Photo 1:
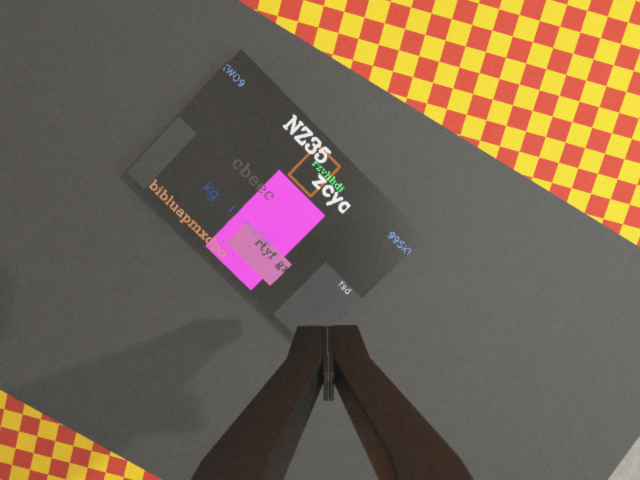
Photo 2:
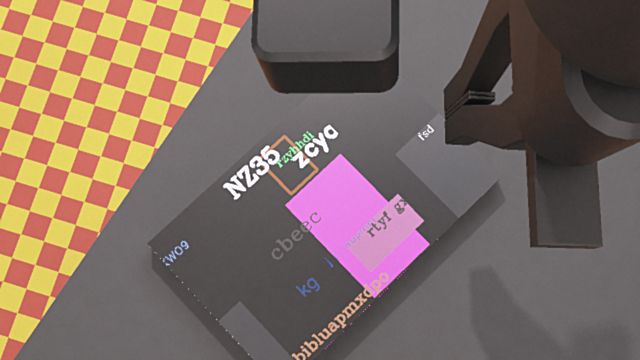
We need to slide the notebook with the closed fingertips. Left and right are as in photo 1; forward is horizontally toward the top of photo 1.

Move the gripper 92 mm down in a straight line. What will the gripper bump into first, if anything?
The notebook
